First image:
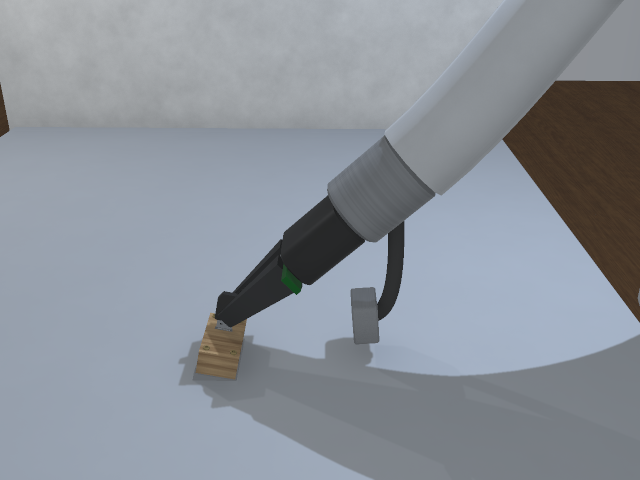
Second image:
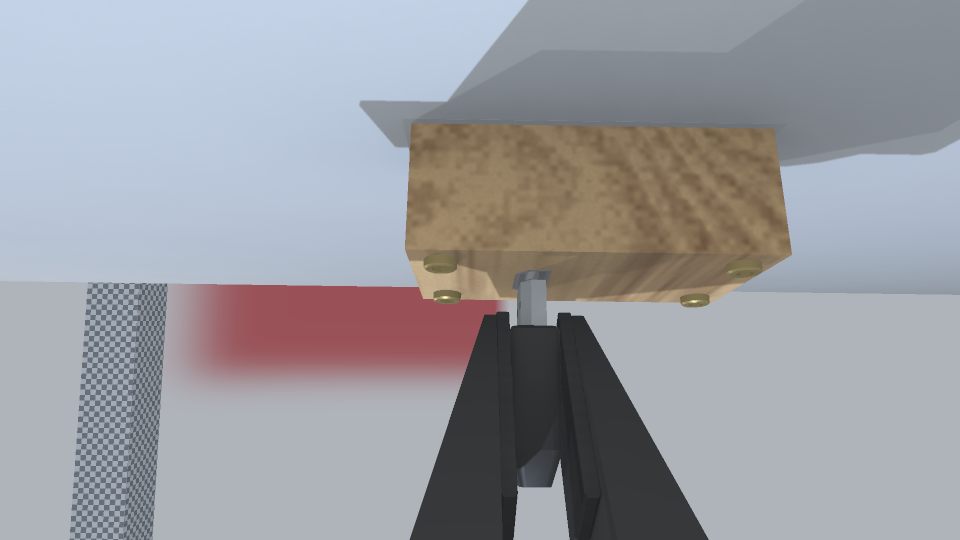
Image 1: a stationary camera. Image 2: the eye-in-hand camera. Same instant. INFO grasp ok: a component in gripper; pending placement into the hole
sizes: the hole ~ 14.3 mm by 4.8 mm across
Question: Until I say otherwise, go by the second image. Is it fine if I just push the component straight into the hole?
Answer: Yes. It's lined up and straight, so slide it straight in.
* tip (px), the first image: (224, 327)
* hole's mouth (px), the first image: (223, 328)
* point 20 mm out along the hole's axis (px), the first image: (227, 309)
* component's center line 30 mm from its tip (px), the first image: (228, 299)
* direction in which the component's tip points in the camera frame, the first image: [-0.20, 0.88, 0.42]
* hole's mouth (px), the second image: (530, 281)
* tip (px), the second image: (530, 288)
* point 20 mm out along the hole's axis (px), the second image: (531, 386)
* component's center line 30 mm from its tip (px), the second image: (532, 451)
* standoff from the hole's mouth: 0.001 m
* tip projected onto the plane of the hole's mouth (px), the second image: (530, 281)
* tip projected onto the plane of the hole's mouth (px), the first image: (223, 328)
